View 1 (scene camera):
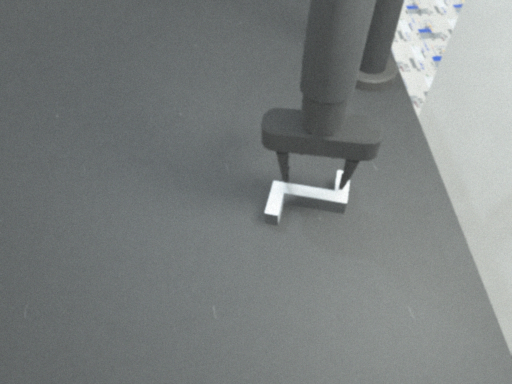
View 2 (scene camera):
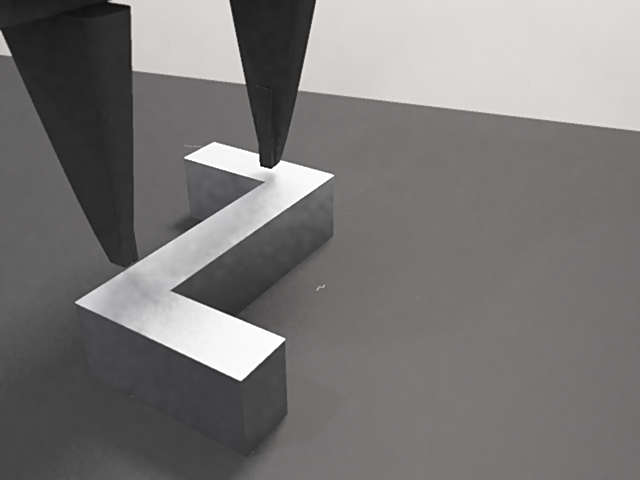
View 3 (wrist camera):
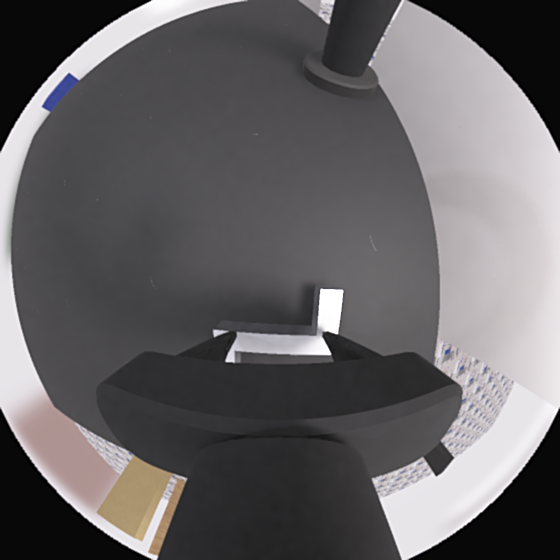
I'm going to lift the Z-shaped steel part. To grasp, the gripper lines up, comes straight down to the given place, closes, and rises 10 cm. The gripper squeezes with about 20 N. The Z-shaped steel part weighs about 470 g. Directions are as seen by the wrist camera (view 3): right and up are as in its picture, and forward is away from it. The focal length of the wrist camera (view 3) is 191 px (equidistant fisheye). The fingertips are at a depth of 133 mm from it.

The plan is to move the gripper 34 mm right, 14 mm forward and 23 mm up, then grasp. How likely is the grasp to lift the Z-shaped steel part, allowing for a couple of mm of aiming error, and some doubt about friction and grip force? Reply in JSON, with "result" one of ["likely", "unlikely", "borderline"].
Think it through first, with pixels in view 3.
Open fingertips: (283, 301) and (358, 300)
Their height above the table: 9 mm
Way in: clear.
The fingers overlap it by 14 mm from their tips.
Width at the pads: 15 mm
Once gripped, the pads press on it head-on.
Weight: about 470 g
Center of mass: (274, 338), 50 mm horizontally from the middle of where it's gripped
The pads can hold that.
Answer: {"result": "likely"}
